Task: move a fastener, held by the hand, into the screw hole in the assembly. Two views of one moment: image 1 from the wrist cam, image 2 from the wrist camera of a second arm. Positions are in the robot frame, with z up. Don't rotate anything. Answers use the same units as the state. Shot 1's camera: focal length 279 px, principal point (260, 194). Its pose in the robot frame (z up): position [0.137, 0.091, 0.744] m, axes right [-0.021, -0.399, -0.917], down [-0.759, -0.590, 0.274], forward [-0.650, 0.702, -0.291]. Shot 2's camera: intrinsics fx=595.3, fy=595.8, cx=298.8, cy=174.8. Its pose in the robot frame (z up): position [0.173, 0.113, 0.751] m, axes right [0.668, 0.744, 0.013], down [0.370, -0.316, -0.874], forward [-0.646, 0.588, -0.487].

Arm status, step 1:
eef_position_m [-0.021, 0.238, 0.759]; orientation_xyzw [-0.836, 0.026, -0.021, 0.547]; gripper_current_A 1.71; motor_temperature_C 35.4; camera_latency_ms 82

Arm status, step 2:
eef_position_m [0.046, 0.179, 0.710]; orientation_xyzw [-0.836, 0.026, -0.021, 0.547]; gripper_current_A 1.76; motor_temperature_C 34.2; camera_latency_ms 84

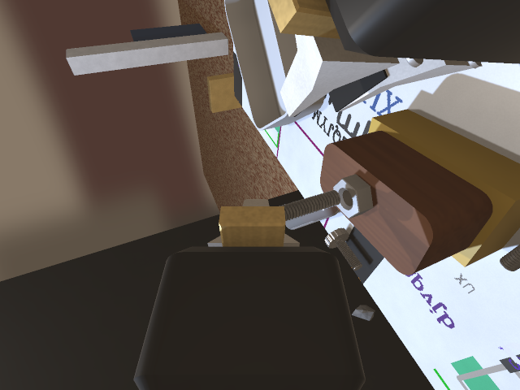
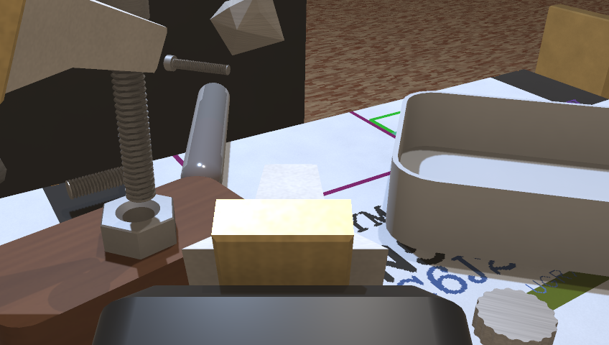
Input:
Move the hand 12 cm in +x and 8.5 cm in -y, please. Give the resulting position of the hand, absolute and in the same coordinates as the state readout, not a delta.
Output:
[0.166, 0.094, 0.710]
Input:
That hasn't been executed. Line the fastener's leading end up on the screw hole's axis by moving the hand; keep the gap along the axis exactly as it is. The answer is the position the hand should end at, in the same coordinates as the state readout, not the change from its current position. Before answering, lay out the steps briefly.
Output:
Now at [0.046, 0.179, 0.710]
Move by [-0.004, 0.000, 0.000]
x: 0.046 - 0.004 = 0.042
y: 0.179 + 0.000 = 0.179
z: 0.710 + 0.000 = 0.710
So: [0.042, 0.179, 0.710]
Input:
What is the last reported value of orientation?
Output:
[-0.836, 0.026, -0.021, 0.547]
